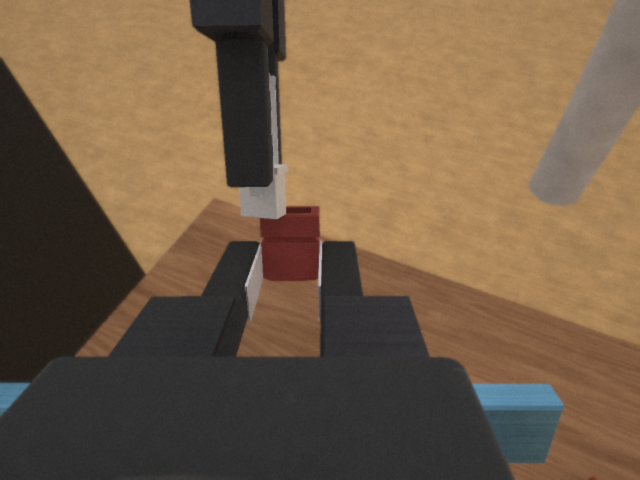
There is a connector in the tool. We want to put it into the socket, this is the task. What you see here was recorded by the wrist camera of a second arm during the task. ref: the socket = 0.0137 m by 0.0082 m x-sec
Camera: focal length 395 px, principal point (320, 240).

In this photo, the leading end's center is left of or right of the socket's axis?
left
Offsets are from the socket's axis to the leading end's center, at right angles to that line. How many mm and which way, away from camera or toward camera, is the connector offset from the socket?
6 mm toward the camera.
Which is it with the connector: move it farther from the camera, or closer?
Move it farther from the camera, 6 mm.
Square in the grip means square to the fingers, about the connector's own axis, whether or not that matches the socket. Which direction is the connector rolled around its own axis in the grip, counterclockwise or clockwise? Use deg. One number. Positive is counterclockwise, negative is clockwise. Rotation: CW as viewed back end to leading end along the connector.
-18.2
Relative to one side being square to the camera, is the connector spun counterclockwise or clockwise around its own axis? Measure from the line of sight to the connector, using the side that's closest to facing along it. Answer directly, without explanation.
clockwise
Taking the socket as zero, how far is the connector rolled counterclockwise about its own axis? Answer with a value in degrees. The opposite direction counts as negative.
-18.2
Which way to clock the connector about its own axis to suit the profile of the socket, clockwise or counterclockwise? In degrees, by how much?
counterclockwise, 18.2 degrees
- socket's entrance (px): (291, 210)
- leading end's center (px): (263, 215)
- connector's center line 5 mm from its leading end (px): (263, 200)
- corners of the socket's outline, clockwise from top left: (272, 207), (311, 207), (310, 213), (269, 213)
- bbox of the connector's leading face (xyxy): [240, 211, 287, 219]
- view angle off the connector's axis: 76.2 degrees
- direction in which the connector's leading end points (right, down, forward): [0.00, 0.95, 0.30]
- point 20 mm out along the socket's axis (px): (289, 150)
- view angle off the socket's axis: 76.3 degrees
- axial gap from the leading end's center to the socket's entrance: 0 mm
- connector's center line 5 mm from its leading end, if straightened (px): (263, 200)
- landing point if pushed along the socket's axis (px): (263, 215)
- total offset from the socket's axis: 11 mm
